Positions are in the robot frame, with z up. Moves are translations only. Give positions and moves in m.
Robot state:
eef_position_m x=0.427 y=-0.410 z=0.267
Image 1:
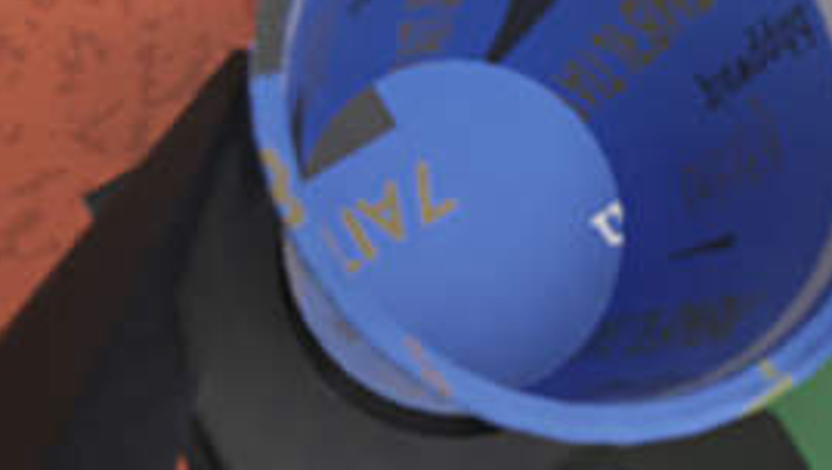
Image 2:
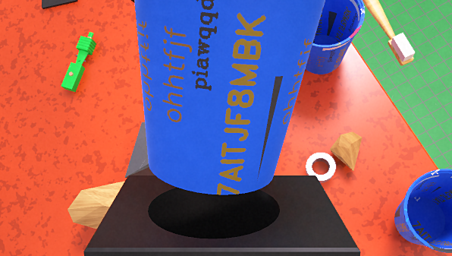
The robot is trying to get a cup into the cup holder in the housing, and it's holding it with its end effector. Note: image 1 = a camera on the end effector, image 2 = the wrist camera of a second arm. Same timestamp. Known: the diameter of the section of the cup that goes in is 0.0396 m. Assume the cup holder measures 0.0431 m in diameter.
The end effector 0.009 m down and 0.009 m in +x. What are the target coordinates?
x=0.436 y=-0.410 z=0.258
